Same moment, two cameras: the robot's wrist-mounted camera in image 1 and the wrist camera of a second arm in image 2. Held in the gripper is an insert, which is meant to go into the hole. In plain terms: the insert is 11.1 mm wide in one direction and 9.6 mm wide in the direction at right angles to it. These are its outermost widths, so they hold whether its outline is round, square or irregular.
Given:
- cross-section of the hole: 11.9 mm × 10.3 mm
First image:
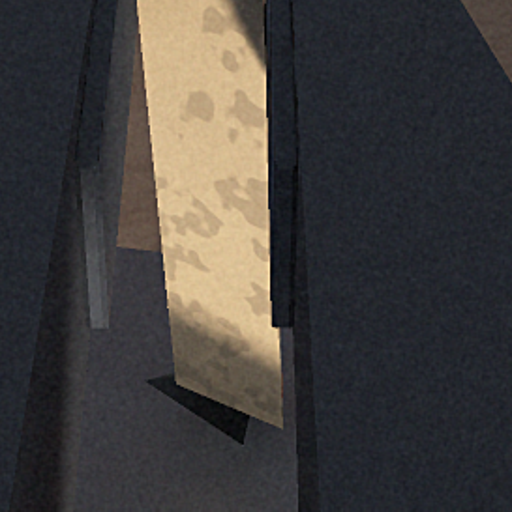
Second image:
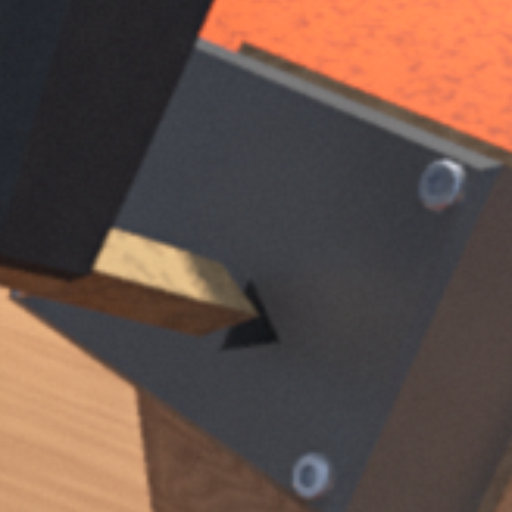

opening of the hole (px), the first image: (217, 390)
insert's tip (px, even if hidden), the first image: (246, 386)
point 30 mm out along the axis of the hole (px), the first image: (214, 135)
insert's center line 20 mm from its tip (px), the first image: (236, 225)
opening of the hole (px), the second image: (249, 323)
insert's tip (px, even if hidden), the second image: (229, 306)
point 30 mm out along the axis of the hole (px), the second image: (90, 287)
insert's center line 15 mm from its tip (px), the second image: (157, 285)
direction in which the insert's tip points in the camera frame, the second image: [0.60, 0.08, 0.79]
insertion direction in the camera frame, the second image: [0.65, 0.06, 0.76]
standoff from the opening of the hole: 2 mm
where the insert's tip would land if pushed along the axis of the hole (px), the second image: (239, 308)
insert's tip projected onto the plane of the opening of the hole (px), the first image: (246, 403)
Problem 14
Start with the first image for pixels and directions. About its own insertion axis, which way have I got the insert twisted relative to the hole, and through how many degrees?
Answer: Counterclockwise, through 10.0 degrees.
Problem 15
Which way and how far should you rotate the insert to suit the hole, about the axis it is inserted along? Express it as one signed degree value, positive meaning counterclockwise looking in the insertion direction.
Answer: -10.0°
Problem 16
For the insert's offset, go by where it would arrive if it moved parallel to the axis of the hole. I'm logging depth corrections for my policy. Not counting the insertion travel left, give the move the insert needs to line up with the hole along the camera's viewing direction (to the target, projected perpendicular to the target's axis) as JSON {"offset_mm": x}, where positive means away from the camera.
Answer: {"offset_mm": 2}
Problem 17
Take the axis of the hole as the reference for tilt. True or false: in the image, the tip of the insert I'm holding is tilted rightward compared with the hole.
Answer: True
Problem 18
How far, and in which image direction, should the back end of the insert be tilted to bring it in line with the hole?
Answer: 2.6° to the right
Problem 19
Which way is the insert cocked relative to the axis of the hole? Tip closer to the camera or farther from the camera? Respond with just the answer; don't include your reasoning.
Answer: farther
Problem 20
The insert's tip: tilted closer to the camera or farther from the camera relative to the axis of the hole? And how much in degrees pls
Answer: 1.8° farther
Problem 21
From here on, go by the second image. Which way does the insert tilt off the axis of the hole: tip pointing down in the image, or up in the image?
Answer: down
